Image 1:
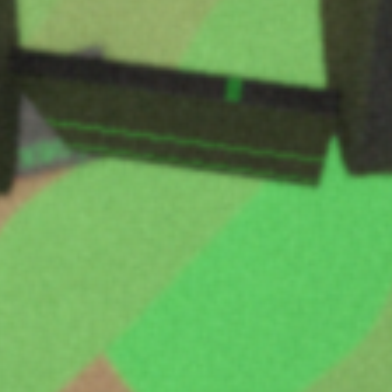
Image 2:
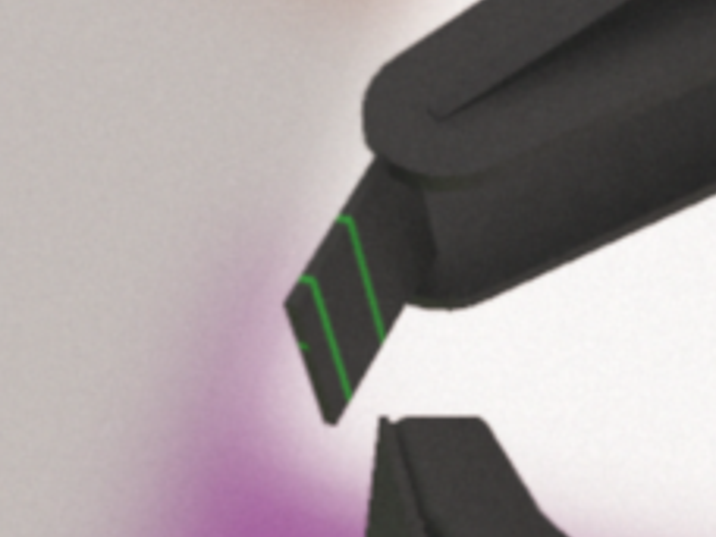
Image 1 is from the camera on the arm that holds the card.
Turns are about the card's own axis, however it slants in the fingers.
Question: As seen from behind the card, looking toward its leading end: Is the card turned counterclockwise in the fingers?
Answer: no
